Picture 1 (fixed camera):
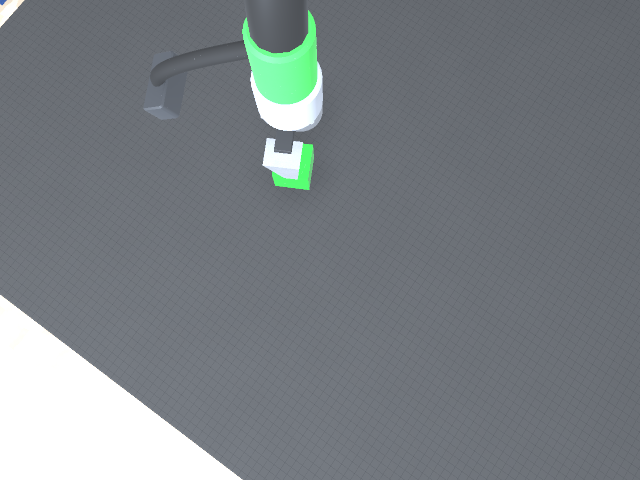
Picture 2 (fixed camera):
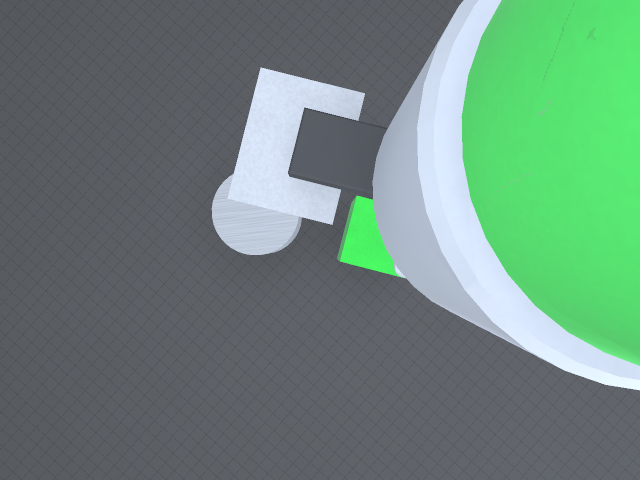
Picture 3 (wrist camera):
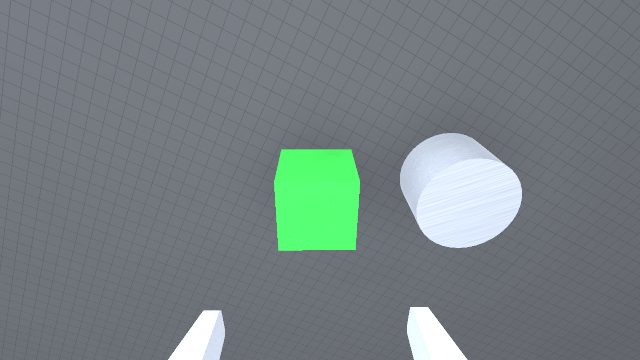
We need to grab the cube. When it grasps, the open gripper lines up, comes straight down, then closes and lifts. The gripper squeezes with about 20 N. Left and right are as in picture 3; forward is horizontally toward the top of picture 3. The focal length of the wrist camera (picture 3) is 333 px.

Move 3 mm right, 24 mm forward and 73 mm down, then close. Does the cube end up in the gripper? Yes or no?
Yes

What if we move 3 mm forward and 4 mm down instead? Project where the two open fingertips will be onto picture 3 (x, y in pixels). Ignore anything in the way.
(225, 306) and (406, 303)

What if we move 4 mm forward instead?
(221, 314) and (409, 310)

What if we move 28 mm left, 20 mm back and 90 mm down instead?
(216, 226) and (325, 224)

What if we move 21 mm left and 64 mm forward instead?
(121, 167) and (364, 165)

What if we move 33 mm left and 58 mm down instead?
(186, 230) and (319, 228)

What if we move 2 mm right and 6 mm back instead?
(230, 331) and (411, 328)

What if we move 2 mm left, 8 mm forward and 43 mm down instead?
(238, 234) and (384, 232)
